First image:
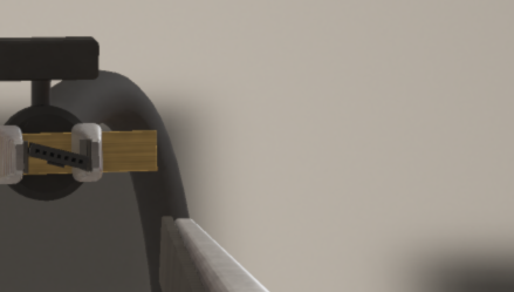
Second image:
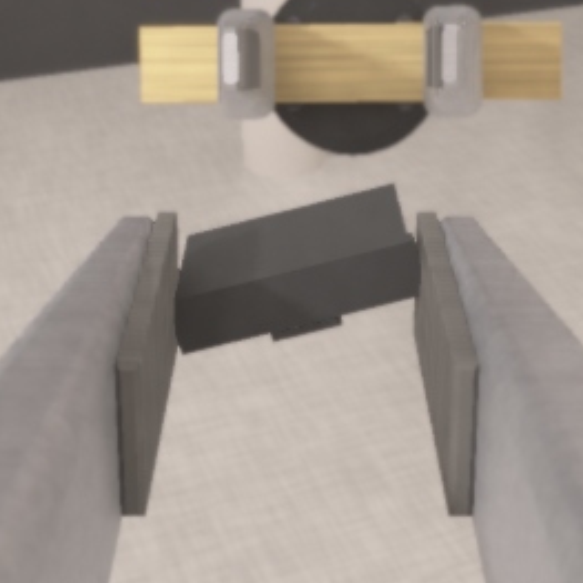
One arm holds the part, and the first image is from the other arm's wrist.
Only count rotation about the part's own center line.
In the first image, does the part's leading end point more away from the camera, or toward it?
toward
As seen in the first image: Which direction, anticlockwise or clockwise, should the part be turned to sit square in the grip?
anticlockwise
